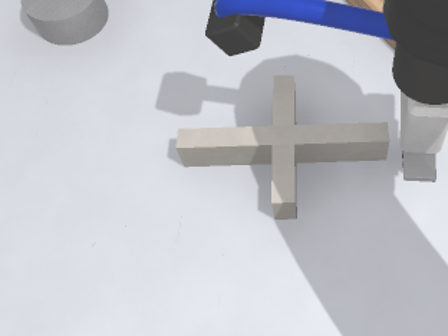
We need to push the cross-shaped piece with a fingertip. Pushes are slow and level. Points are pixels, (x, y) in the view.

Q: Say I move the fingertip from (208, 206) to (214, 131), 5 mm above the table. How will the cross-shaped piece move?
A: It slides, and turns clockwise by about 30° (seen from above).
